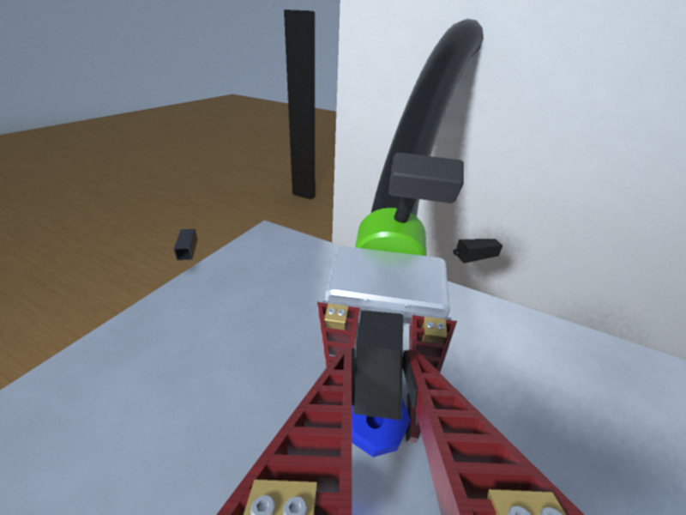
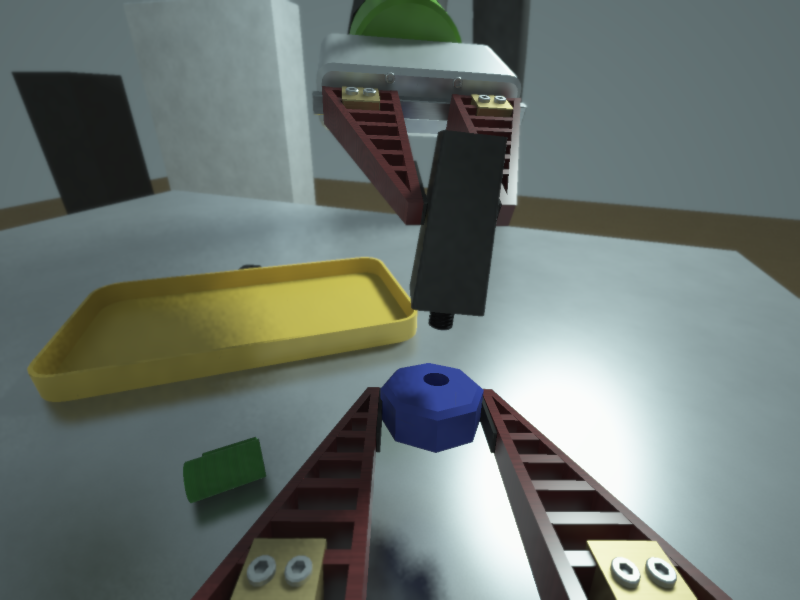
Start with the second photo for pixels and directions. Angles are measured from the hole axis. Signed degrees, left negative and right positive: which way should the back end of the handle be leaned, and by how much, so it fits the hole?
-5°
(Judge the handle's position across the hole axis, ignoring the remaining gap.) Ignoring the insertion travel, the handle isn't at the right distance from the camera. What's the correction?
Move it farther from the camera.
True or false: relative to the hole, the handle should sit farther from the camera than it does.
True
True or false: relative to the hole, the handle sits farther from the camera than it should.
False
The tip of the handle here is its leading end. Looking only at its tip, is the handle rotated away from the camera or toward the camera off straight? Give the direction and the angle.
Away from the camera, 4°
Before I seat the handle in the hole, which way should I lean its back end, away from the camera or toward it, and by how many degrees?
Away from the camera, by 4 degrees.
